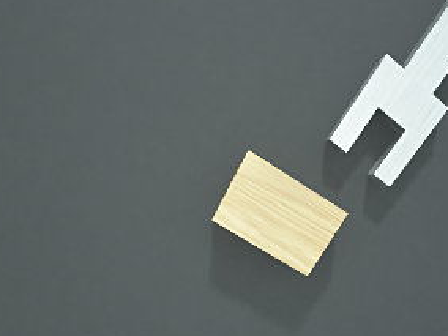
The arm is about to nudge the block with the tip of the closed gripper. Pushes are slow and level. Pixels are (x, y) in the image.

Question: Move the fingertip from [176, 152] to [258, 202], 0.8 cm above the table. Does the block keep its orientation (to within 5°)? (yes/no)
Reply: yes
